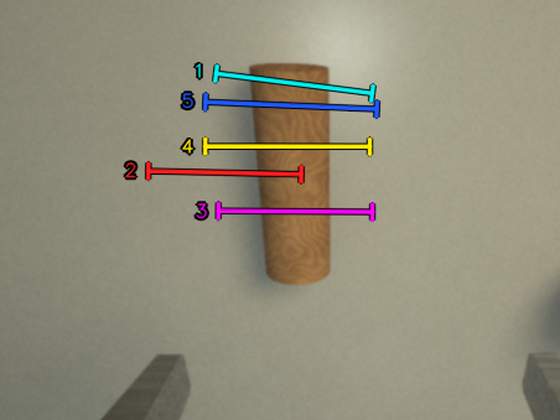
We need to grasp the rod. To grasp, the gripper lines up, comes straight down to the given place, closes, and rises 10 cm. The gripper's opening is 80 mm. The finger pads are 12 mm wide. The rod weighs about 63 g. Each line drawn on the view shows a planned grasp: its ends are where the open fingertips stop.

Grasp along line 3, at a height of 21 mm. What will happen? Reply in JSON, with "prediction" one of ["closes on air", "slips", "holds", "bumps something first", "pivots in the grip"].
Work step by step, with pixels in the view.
Open fingertips: (218, 210) and (372, 211)
Way in: clear.
The fingers overlap it by 15 mm from their tips.
Width at the pads: 34 mm
Once gripped, the pads press on it about 15° from head-on.
Weight: about 63 g
Center of mass: (294, 179), 16 mm horizontally from the middle of where it's gripped
The pads can hold that.
Answer: {"prediction": "holds"}
